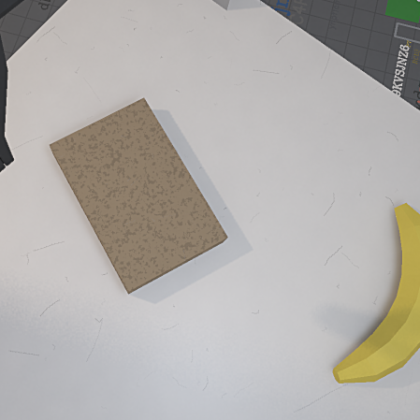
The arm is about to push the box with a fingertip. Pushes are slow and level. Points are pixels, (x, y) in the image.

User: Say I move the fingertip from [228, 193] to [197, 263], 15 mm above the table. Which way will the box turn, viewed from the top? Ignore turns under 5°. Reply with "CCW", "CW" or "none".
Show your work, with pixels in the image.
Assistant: In the image, it goes mostly down.
The center of mass is at [136, 193].
The push's line passes right of the center of mass.
Pushing down, right of the center of mass, turns it clockwise.
Answer: CW
